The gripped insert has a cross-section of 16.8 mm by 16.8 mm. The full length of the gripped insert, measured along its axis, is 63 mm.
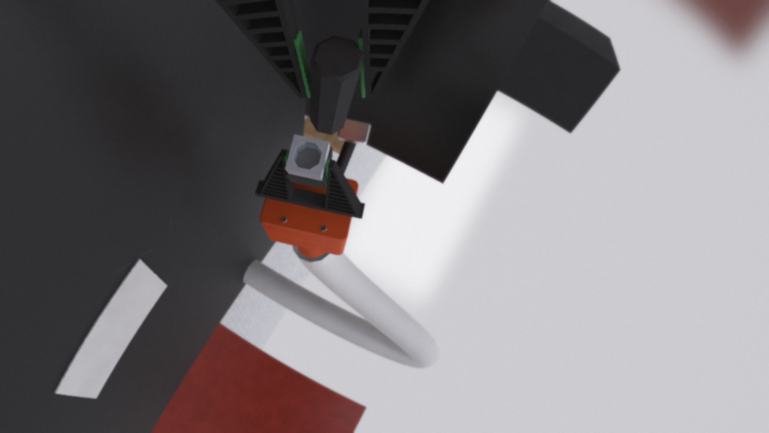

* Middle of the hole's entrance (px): x=307, y=155
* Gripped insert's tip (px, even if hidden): x=328, y=118
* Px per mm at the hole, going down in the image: 1.5
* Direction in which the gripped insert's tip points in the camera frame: [-0.20, 0.07, 0.98]
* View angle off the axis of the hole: 15°
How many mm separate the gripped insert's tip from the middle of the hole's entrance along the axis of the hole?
Can't tell exactly from nearly end-on: roughly 32 to 56 mm. A side view would settle it.
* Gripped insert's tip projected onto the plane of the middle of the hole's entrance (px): x=330, y=145
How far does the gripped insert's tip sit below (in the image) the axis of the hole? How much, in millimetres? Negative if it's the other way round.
-6.7
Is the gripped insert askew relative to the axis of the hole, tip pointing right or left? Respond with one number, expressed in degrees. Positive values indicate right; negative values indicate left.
-4
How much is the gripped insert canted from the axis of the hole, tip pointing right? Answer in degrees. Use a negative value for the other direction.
-4
